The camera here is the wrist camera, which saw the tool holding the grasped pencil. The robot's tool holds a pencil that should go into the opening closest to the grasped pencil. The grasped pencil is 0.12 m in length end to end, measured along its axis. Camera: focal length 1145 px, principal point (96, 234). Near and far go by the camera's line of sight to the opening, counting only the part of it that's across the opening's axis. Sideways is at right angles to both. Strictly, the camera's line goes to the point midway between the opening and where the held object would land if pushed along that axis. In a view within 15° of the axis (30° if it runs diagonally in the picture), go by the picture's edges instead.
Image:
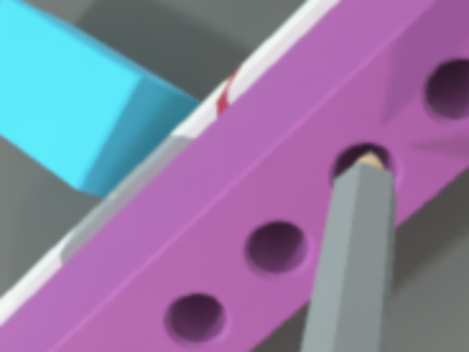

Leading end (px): (370, 154)
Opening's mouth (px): (366, 174)
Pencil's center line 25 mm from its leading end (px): (362, 220)
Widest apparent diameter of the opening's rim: 64 px
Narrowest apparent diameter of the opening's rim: 56 px
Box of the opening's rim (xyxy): [334, 145, 397, 201]
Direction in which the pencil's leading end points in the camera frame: [0.26, -0.41, 0.87]
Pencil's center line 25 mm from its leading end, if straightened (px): (401, 228)
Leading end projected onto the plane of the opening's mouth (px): (365, 143)
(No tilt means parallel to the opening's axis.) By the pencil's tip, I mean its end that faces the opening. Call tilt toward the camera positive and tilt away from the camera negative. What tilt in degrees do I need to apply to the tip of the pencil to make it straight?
+7°
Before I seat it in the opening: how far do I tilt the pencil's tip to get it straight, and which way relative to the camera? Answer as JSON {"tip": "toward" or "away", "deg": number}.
{"tip": "toward", "deg": 7}
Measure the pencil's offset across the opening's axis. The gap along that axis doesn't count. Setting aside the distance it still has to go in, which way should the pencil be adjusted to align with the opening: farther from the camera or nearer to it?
Farther
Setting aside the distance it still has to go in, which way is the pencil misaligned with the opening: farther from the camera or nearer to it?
Nearer
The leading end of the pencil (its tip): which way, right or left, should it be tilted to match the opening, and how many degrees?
Left, 10°
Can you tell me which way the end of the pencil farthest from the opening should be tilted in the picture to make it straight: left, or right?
Right
